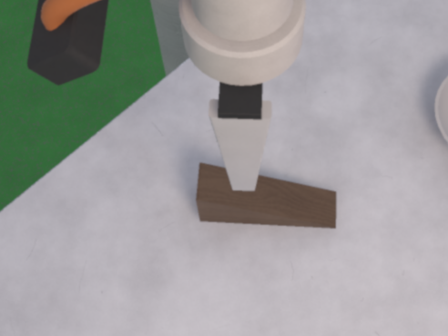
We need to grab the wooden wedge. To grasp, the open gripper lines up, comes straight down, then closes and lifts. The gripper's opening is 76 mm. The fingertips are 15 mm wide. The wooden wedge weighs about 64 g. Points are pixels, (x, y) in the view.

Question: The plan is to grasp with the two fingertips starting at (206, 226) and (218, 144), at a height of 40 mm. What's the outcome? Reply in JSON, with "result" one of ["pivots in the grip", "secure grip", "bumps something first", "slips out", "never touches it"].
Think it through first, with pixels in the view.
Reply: Way in: clear.
The fingers overlap it by 7 mm from their tips.
Width at the pads: 33 mm
Once gripped, the pads press on it head-on.
Weight: about 64 g
Center of mass: (248, 198), 30 mm horizontally from the middle of where it's gripped
The pads can hold that.
Answer: {"result": "secure grip"}
